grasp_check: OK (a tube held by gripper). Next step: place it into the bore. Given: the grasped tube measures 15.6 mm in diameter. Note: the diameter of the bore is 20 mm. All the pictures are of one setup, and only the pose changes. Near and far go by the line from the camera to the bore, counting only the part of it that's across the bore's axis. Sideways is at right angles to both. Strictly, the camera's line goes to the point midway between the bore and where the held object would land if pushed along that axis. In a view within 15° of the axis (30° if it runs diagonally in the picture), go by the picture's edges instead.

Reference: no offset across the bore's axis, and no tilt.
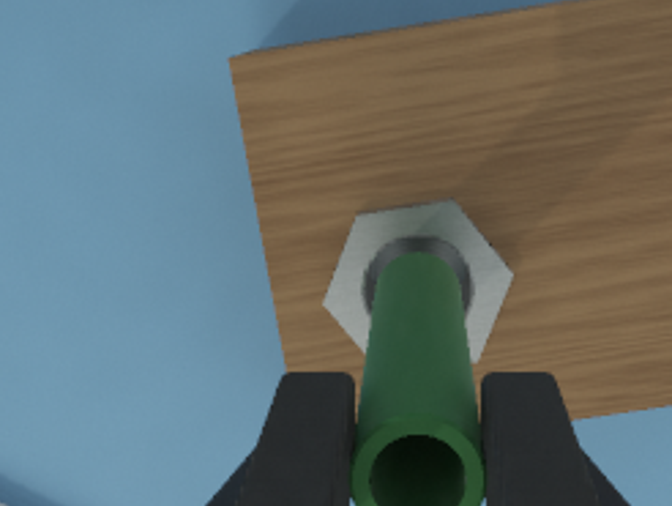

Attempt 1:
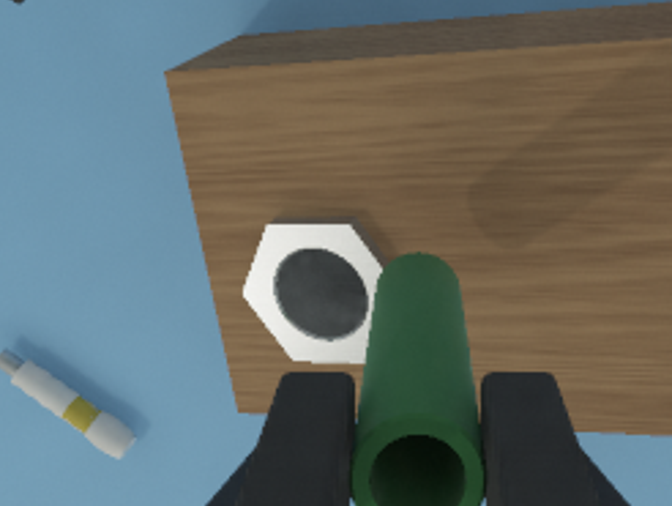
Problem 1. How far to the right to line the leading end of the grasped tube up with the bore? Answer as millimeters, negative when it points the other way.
-14

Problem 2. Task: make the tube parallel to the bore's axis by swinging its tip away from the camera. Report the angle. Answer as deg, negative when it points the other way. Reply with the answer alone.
-20

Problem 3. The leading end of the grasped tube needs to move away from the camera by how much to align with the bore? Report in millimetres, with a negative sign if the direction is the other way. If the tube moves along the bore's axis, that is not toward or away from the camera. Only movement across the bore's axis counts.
23

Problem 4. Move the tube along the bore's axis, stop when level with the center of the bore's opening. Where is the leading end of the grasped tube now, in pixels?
(439, 263)

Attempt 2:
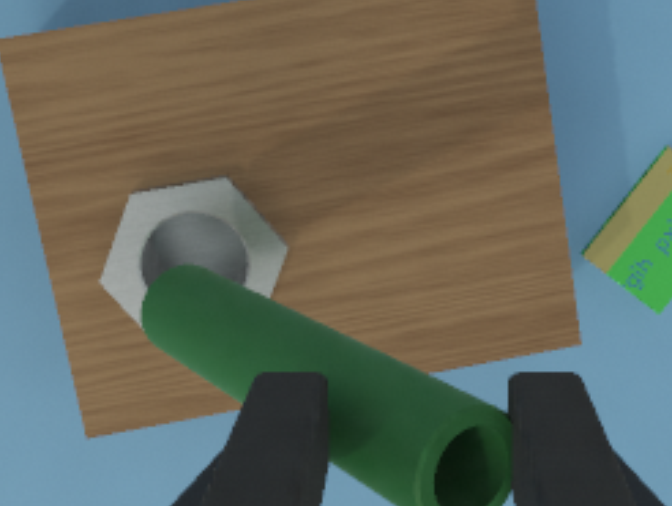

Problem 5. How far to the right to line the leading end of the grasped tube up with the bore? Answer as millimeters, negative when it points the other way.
-1

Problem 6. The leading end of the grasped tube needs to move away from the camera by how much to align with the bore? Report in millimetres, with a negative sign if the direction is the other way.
-2

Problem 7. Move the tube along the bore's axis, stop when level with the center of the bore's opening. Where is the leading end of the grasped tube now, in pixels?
(194, 278)
